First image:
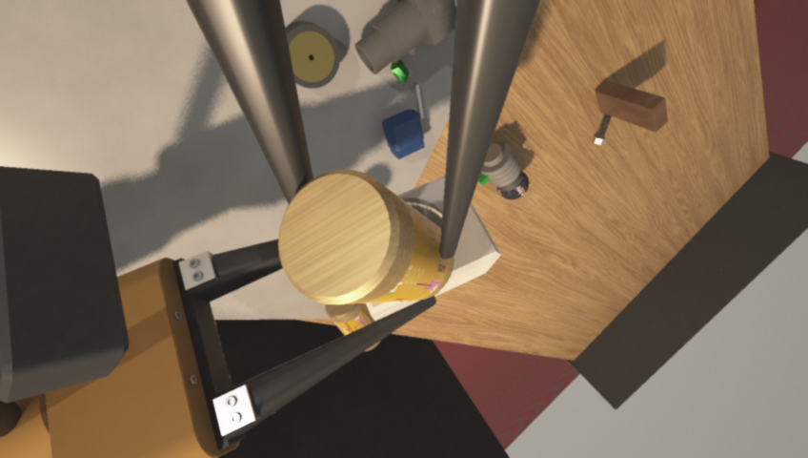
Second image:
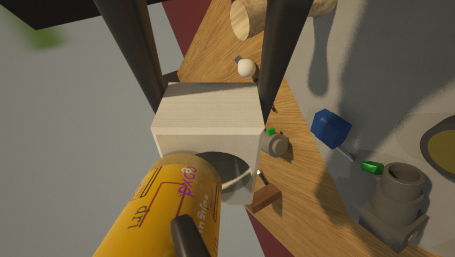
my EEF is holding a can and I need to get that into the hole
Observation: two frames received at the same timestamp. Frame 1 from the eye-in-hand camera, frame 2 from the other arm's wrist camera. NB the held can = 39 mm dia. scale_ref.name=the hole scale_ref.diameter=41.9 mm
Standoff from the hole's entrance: 8.6 mm
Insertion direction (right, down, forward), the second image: [0.00, -0.68, 0.73]
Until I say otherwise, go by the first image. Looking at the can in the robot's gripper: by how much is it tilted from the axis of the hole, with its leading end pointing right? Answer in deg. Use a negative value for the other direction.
18
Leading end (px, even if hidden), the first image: (415, 259)
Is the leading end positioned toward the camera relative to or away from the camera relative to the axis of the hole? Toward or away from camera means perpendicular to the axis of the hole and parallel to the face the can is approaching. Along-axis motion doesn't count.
Toward
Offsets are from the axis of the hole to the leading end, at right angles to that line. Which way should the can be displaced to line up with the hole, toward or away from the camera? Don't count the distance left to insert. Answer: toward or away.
away
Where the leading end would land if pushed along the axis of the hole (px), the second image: (187, 170)
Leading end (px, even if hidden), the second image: (185, 183)
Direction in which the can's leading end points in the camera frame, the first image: [0.32, 0.17, 0.93]
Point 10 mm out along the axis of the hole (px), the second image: (214, 191)
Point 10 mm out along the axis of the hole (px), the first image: (411, 227)
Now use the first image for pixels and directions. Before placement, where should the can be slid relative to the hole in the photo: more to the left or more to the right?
It should be slid more to the left.
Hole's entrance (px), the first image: (411, 234)
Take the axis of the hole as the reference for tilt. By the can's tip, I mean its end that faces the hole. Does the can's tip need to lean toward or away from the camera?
It needs to lean toward the camera.
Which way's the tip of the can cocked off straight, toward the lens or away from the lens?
Away
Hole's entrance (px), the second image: (215, 175)
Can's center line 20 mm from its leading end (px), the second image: (175, 212)
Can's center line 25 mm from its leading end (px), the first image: (397, 254)
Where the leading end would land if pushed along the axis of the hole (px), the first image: (415, 263)
